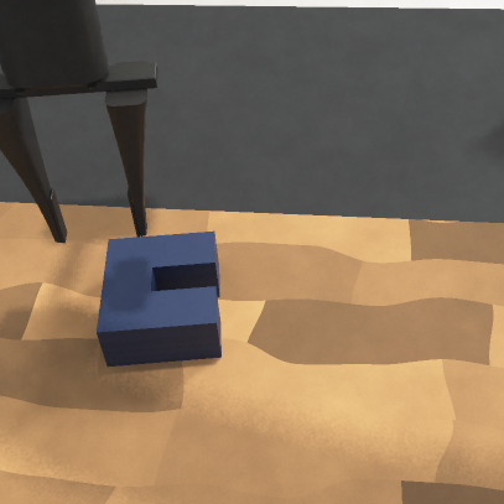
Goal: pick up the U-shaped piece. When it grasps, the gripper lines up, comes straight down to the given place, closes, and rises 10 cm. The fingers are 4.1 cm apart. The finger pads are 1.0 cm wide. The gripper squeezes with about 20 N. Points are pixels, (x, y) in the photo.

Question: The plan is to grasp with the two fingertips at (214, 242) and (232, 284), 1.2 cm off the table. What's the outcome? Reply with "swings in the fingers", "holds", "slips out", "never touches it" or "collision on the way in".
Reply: slips out
